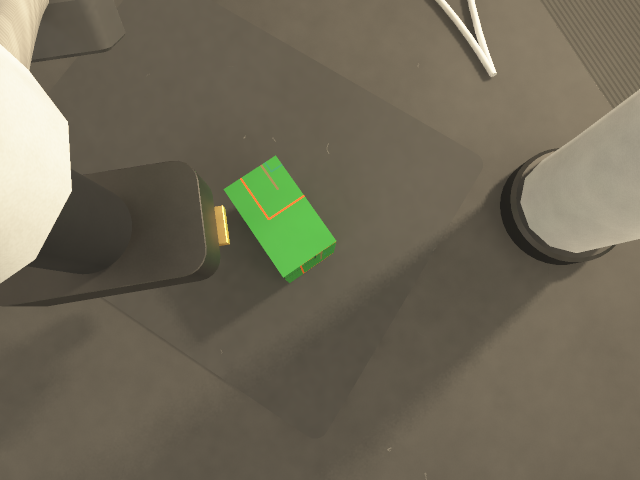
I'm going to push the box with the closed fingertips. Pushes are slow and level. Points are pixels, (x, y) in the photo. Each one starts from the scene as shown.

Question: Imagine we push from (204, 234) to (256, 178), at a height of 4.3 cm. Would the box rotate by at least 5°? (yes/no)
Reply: yes

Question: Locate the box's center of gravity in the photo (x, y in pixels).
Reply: (283, 223)

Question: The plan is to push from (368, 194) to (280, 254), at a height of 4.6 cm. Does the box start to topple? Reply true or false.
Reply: false
